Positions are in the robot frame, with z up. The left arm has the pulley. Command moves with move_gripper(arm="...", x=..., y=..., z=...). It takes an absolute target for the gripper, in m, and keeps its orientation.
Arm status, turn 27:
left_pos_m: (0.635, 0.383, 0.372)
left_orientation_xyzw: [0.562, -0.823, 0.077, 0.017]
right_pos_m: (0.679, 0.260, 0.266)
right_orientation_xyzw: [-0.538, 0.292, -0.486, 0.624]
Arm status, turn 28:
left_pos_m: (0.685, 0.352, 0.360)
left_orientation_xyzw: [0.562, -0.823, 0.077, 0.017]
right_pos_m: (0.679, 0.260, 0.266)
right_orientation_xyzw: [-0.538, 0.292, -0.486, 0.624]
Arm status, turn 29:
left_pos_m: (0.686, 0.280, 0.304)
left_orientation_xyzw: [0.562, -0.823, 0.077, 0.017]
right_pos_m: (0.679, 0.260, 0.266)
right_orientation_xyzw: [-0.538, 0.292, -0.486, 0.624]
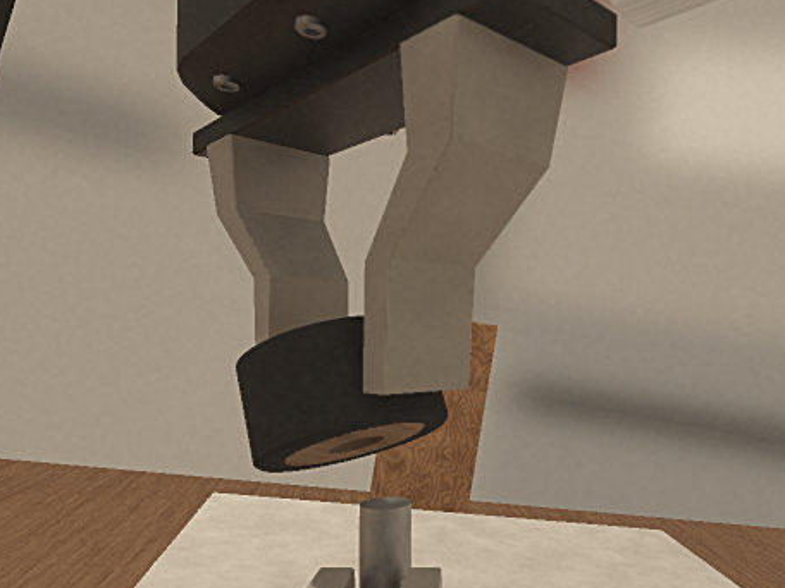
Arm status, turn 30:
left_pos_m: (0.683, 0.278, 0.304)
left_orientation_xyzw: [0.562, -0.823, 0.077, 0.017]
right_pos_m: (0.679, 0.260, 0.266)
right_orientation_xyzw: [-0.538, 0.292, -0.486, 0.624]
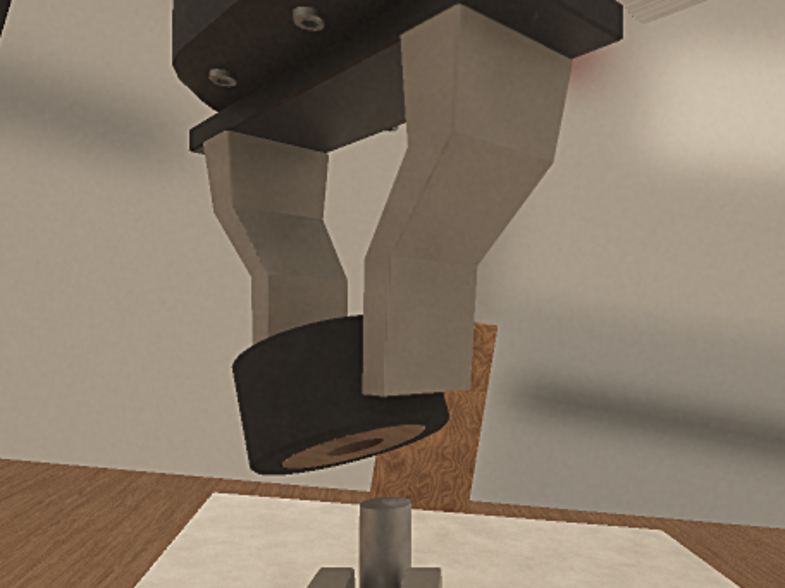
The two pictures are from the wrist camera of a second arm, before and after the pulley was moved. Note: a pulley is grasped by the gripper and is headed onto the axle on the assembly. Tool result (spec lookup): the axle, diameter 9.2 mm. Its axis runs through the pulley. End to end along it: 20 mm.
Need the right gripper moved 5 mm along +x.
move_gripper(arm="right", x=0.684, y=0.260, z=0.266)
